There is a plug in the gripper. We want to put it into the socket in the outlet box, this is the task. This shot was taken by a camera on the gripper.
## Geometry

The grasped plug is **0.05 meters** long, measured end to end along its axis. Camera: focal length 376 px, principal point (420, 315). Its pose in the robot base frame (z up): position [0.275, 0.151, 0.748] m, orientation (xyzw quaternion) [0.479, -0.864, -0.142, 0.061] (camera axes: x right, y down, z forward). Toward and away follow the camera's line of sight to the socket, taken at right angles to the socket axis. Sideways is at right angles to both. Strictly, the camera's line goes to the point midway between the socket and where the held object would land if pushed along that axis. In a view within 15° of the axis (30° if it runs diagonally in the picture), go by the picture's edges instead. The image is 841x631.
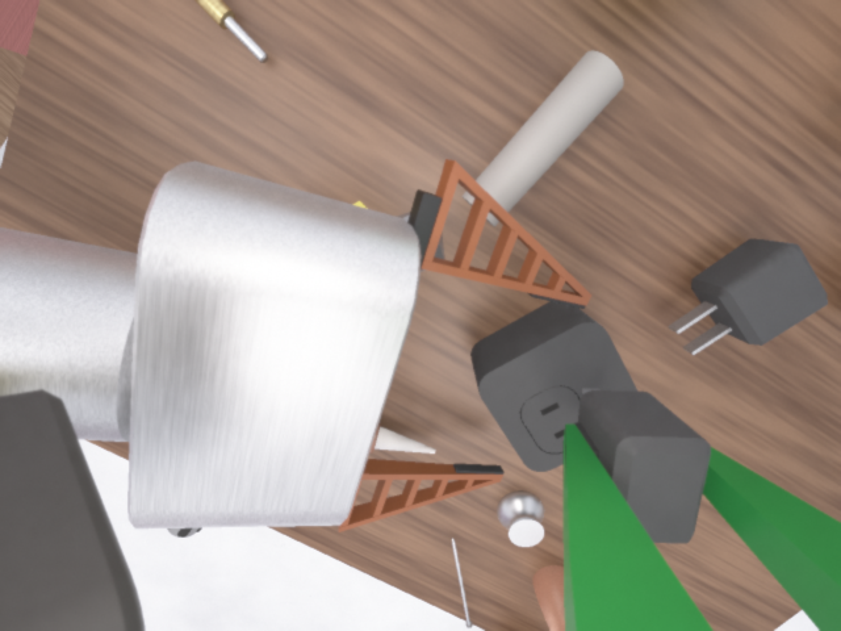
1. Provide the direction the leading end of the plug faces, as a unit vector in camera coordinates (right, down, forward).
[0.06, -0.25, 0.97]

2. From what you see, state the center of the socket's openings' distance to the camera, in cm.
16.7 cm

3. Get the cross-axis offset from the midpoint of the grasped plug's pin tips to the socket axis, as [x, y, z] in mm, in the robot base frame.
[-4.1, 13.4, 0.0]

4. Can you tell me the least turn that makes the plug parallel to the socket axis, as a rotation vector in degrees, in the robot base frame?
[-1, -4, 0]

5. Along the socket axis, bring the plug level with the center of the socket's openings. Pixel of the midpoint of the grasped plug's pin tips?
(583, 398)

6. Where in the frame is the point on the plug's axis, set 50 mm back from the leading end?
(662, 499)

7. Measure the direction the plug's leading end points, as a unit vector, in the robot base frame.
[-0.06, 0.01, -1.00]

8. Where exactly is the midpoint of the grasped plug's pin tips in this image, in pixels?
(588, 405)

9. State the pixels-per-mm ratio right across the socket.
2.5

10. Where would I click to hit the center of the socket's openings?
(556, 420)

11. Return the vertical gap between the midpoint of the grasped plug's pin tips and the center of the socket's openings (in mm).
5.3 mm

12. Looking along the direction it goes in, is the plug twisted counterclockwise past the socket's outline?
No.

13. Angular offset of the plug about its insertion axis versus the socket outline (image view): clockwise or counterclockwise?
clockwise

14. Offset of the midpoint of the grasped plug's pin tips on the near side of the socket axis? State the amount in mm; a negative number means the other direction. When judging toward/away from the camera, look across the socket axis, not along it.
3.7

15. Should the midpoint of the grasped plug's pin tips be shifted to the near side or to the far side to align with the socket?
far side

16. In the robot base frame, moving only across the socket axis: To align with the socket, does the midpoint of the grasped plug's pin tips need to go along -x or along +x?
-x

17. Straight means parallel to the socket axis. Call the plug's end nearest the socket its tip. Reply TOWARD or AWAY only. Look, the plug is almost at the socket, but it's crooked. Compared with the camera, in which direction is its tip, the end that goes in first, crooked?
AWAY

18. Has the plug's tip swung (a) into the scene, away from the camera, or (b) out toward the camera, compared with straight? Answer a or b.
a

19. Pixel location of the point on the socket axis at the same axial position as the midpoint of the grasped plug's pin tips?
(561, 428)

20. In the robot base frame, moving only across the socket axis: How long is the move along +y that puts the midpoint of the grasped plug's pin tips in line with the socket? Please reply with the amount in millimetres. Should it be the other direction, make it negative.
13.4
